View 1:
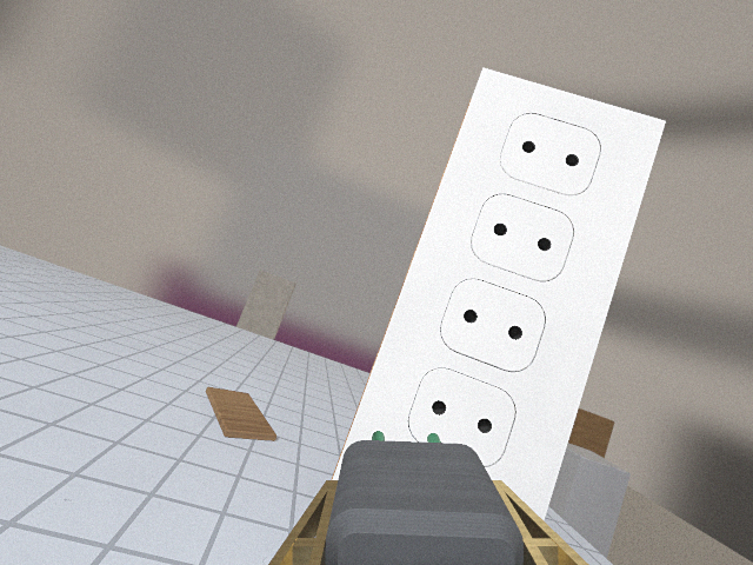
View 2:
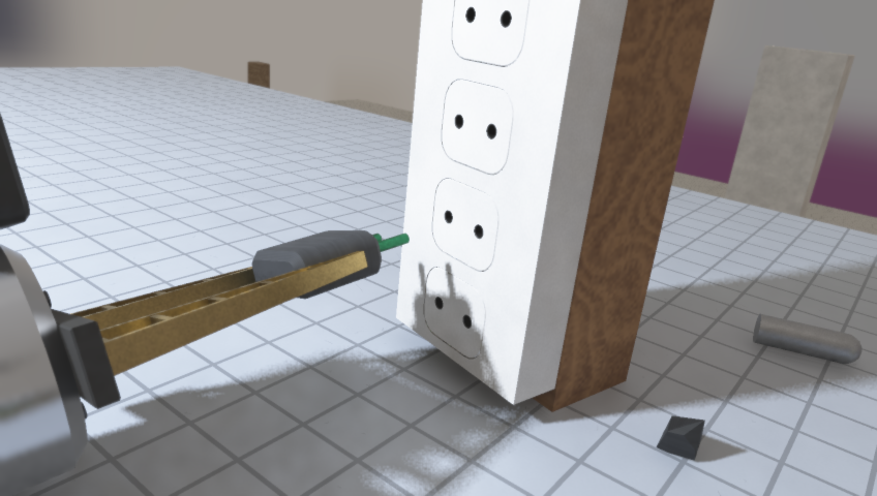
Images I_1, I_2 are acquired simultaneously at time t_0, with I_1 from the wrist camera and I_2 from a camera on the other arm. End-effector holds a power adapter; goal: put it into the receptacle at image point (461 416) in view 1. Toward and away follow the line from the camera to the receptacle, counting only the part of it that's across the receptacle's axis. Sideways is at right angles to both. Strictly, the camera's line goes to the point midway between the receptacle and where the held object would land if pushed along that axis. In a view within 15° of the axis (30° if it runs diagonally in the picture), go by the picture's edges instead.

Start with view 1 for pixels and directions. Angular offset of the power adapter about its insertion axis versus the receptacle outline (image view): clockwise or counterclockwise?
counterclockwise

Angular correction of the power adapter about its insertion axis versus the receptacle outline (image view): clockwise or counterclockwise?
clockwise

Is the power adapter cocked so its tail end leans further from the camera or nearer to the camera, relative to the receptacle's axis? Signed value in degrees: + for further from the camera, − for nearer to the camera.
8
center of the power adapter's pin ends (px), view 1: (405, 437)
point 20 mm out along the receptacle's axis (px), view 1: (472, 432)
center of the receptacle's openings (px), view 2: (463, 224)
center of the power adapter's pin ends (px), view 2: (392, 237)
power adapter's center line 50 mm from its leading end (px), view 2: (283, 272)
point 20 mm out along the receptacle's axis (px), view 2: (422, 230)
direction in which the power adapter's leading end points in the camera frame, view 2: [0.74, -0.26, 0.62]
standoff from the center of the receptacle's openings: 19.0 mm
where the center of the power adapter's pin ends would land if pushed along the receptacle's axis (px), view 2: (429, 232)
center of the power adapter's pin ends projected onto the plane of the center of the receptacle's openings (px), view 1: (404, 422)

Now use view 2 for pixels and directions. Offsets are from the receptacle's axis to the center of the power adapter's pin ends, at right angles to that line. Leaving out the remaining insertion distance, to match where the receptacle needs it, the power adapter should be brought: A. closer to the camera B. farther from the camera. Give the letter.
A

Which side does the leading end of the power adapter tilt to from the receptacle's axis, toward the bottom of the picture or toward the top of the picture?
up

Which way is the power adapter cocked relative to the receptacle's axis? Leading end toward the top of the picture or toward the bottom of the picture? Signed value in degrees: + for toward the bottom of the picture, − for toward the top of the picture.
-7
